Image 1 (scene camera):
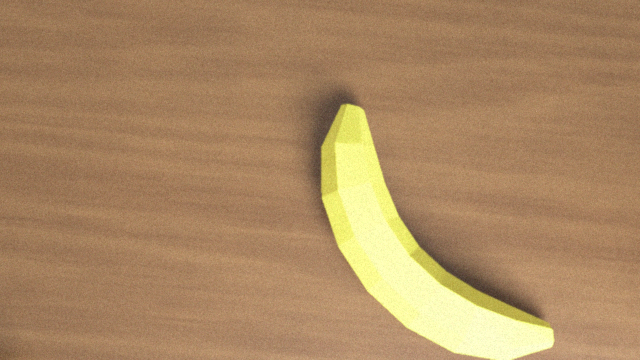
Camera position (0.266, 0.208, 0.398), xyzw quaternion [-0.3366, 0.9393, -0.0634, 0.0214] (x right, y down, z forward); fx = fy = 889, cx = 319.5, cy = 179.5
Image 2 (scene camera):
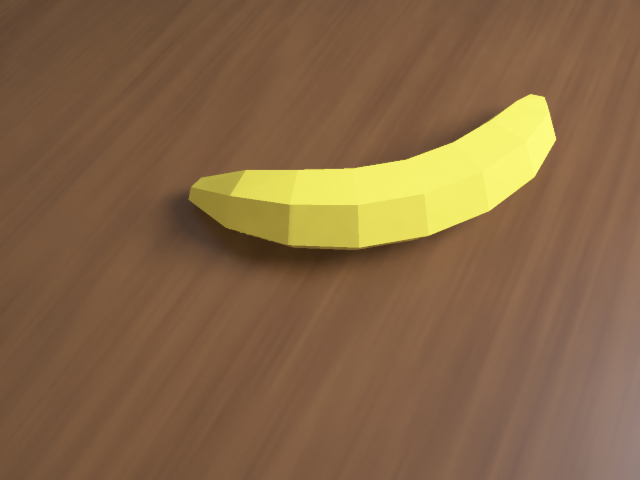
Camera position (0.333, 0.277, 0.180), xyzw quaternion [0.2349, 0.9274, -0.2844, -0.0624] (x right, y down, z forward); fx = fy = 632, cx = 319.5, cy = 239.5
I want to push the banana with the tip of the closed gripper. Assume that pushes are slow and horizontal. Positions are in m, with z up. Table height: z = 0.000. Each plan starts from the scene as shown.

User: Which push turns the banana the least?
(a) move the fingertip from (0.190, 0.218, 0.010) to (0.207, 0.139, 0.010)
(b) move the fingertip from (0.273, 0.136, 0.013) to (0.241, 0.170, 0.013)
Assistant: (b)
